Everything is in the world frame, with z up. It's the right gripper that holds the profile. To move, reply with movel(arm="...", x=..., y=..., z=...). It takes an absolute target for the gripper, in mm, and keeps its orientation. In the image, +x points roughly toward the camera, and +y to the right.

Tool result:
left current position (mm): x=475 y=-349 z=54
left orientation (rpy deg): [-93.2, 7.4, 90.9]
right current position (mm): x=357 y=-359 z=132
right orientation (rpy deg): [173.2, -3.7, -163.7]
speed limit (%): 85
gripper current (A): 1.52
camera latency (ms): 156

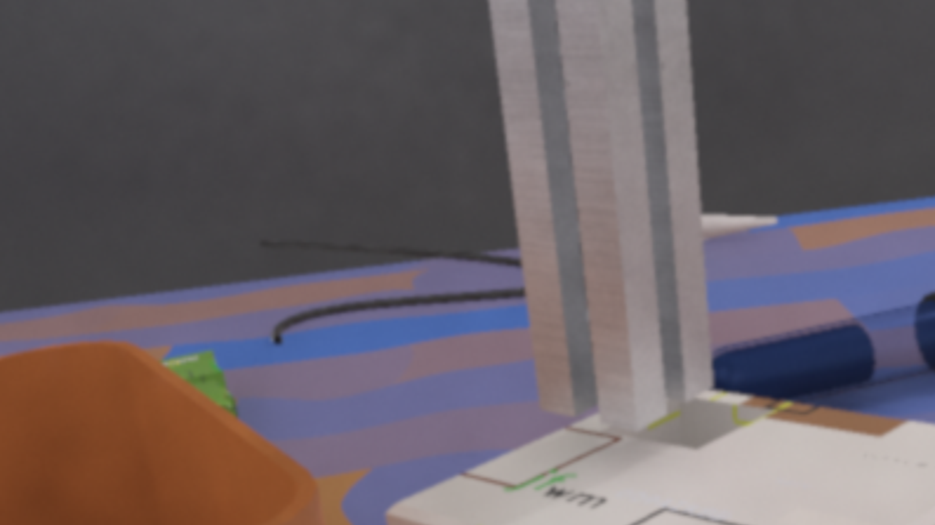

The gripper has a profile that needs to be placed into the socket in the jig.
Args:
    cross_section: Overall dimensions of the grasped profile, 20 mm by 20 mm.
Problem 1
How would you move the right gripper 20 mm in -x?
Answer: movel(arm="right", x=337, y=-359, z=132)
